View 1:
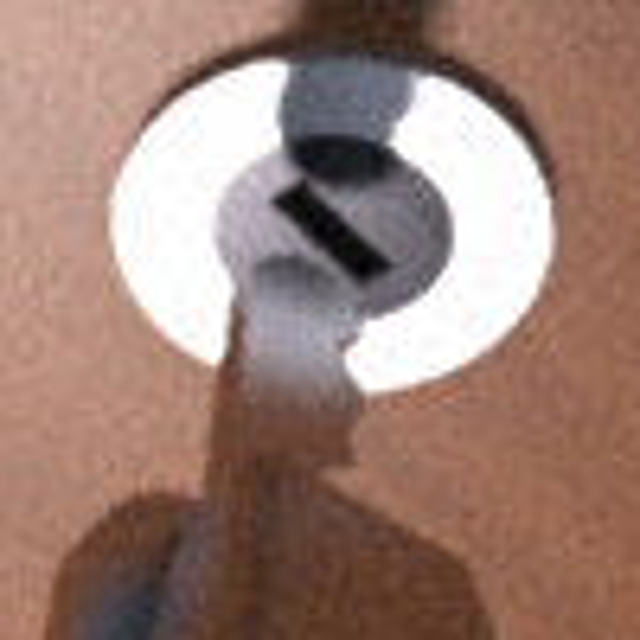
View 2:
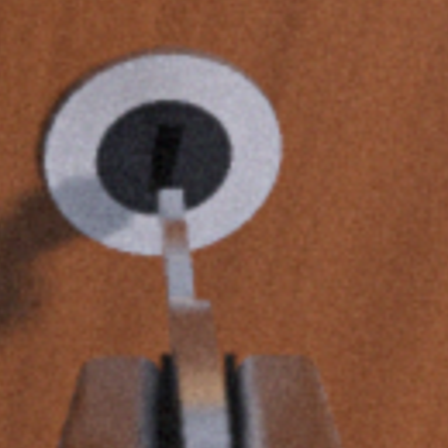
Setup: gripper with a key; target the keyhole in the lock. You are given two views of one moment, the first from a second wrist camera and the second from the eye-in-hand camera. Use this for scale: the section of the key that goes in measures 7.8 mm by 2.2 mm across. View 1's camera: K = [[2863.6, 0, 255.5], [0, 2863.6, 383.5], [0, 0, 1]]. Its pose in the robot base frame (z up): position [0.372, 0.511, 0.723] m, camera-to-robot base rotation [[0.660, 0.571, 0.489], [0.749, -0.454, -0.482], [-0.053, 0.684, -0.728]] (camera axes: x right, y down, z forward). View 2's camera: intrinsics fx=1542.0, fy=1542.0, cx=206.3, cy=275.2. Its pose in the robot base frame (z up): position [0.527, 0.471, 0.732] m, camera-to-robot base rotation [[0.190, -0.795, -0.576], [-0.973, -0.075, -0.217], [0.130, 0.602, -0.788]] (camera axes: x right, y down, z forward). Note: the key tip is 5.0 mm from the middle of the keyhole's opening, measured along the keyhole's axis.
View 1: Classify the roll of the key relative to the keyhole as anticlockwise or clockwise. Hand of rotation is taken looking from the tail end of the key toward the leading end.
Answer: anticlockwise
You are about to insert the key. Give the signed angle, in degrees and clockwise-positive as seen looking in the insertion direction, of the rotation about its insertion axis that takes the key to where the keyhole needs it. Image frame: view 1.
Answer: +11°
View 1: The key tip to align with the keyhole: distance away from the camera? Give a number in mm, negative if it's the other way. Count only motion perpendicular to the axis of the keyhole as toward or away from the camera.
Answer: 1.1
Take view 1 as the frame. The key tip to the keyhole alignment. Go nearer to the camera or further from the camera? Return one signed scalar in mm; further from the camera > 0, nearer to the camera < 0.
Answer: 1.1
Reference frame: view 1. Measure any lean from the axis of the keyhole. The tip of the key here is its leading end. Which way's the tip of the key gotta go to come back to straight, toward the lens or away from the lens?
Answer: Toward
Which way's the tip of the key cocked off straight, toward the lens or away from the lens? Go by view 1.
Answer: Away
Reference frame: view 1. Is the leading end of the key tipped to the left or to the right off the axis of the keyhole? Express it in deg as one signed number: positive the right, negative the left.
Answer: 1
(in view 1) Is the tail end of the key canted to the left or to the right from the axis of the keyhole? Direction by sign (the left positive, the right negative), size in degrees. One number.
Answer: 1
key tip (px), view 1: x=302, y=276
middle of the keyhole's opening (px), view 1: x=332, y=233
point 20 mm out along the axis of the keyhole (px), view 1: x=318, y=492
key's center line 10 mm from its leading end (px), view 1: x=291, y=396
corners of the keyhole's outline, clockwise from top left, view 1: x=266, y=200, x=301, y=177, x=396, y=266, x=362, y=287
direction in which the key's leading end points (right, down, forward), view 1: [0.07, -0.64, 0.77]
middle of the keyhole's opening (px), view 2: x=164, y=159
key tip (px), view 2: x=169, y=203
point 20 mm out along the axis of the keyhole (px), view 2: x=188, y=280
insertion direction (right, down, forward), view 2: [-0.13, -0.60, 0.79]
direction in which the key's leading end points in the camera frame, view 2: [-0.09, -0.64, 0.76]
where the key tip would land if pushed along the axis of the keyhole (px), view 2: x=163, y=174
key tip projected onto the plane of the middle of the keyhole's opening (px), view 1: x=306, y=216
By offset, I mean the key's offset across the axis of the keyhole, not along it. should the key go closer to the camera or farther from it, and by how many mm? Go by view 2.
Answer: closer to the camera, 1.8 mm
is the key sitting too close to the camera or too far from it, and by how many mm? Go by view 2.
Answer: too far from the camera, 1.8 mm
